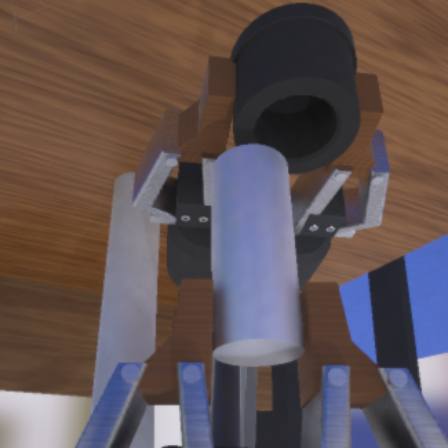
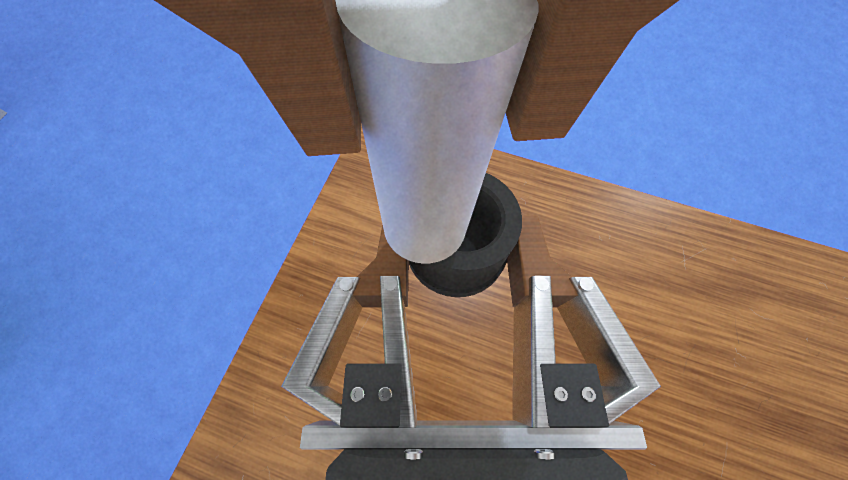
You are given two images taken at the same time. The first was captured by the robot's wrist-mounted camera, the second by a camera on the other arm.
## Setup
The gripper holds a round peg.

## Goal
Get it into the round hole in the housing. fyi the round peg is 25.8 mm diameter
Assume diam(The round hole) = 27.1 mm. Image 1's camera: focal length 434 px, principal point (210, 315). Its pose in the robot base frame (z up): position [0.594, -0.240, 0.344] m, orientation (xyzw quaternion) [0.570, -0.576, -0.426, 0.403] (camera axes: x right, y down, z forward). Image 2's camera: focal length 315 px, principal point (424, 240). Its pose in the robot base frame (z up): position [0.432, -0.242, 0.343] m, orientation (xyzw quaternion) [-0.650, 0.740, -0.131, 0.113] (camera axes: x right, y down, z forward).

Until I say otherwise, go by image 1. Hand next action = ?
Shift the round peg 15.9 mm right and 5.2 mm towards the camera. Then guide it straight in.
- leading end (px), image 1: (249, 172)
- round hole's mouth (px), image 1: (295, 132)
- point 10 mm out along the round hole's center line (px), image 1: (297, 155)
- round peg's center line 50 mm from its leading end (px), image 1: (255, 307)
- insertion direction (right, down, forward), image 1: [0.02, -0.92, 0.38]
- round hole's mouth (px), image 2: (464, 215)
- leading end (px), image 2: (424, 224)
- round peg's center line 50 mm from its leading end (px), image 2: (432, 89)
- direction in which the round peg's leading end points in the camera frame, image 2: [-0.02, 0.41, 0.91]
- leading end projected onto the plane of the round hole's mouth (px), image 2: (424, 238)
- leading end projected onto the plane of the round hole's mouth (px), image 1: (248, 148)
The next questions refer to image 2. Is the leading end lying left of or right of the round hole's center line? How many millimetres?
left, 12.5 mm
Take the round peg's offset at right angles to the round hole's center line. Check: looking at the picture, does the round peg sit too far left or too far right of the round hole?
Too far left
